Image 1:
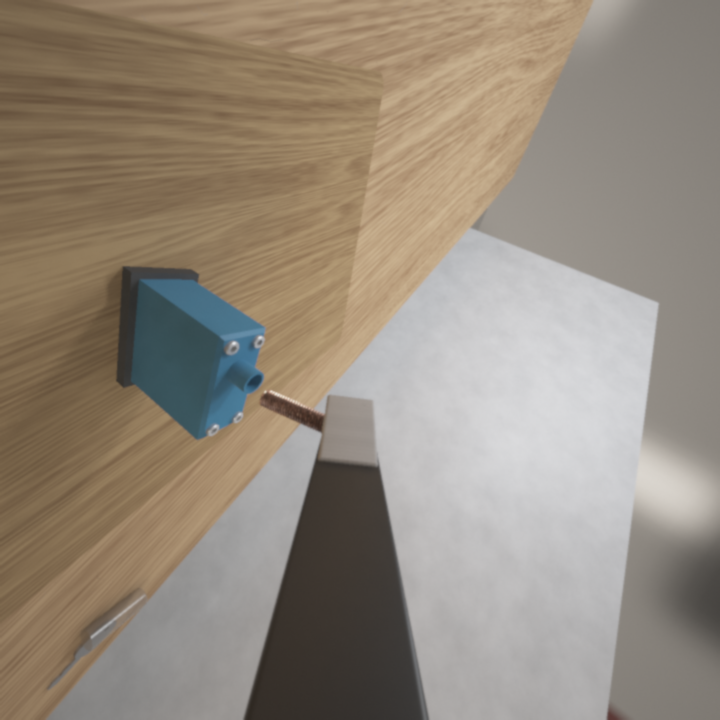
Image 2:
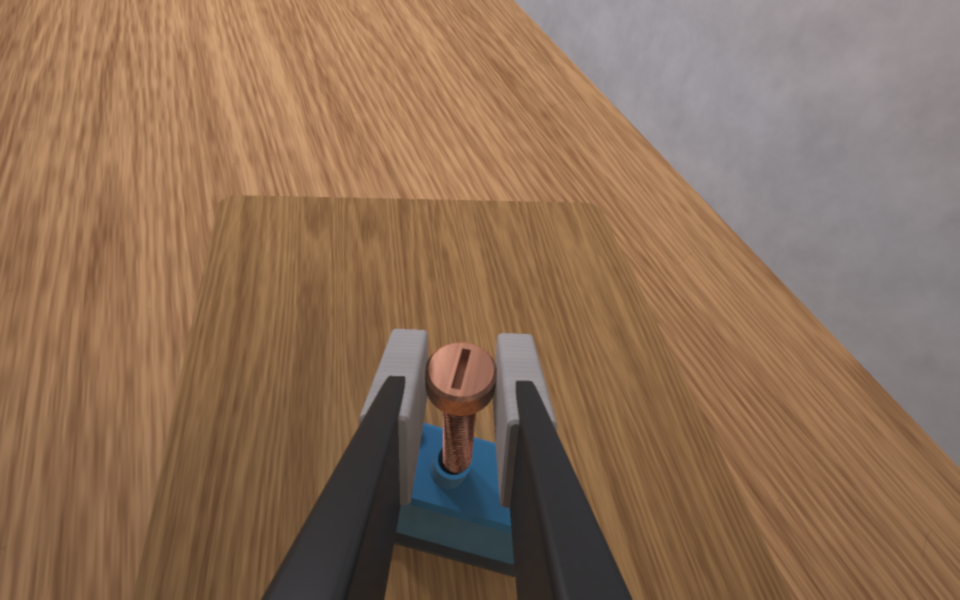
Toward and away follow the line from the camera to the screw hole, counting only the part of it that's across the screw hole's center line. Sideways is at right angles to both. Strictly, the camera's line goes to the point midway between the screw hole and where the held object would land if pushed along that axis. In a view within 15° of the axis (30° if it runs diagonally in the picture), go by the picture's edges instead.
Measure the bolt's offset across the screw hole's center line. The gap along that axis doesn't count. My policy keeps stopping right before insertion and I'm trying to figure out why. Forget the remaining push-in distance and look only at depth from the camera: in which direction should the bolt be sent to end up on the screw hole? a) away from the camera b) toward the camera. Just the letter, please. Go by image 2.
a

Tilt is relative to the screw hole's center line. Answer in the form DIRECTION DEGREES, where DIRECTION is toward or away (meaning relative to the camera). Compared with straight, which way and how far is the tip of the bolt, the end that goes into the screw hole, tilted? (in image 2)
toward 4

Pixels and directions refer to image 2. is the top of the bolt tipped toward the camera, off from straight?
no

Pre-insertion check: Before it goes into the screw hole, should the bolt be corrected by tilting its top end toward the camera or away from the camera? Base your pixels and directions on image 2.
Its top end should be tilted 4° toward the camera.

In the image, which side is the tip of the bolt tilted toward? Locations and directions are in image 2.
Right
